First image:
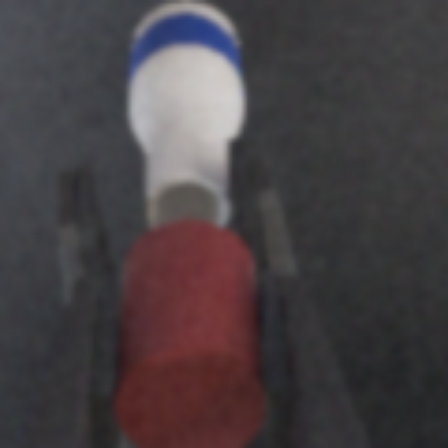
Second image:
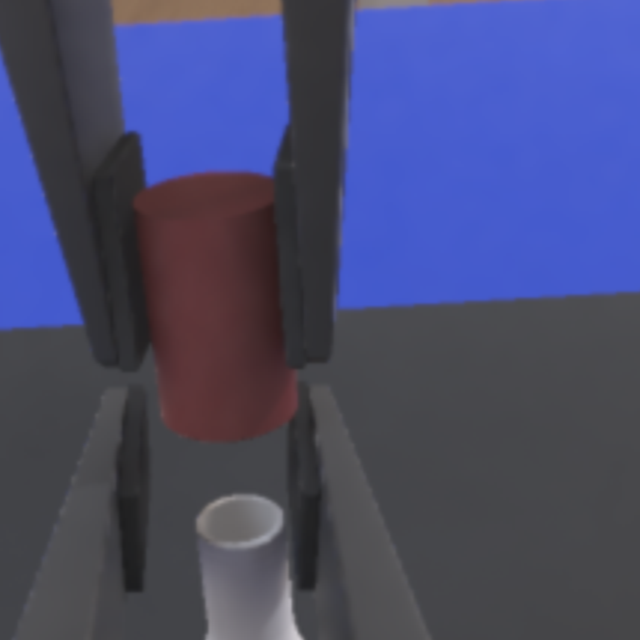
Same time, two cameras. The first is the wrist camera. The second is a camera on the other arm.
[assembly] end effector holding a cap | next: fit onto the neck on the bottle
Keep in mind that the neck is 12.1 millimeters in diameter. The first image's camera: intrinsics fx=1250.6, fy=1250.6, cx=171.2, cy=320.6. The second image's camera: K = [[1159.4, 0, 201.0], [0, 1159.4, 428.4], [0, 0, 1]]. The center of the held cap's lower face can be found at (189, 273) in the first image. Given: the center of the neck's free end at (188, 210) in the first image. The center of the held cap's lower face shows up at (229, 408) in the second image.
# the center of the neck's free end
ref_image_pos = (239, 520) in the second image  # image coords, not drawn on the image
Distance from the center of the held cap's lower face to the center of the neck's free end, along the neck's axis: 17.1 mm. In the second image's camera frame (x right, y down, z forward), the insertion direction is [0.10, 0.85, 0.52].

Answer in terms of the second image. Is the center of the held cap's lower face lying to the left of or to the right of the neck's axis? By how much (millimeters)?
0.1 mm right
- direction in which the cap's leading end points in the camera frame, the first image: [0.01, -0.58, 0.82]
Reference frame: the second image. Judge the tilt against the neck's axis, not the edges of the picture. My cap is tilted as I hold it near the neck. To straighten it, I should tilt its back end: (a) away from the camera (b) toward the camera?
b
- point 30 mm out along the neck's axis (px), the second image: (219, 321)
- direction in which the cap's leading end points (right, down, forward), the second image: [0.10, 0.87, 0.49]
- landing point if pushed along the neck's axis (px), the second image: (240, 516)
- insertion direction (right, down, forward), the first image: [0.00, -0.61, 0.79]
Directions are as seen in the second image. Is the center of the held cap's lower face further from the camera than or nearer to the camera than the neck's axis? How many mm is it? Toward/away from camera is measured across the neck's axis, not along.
0.8 mm further
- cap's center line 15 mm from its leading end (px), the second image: (218, 300)
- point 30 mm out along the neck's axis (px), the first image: (190, 337)
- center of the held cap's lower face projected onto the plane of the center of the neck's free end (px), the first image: (187, 205)
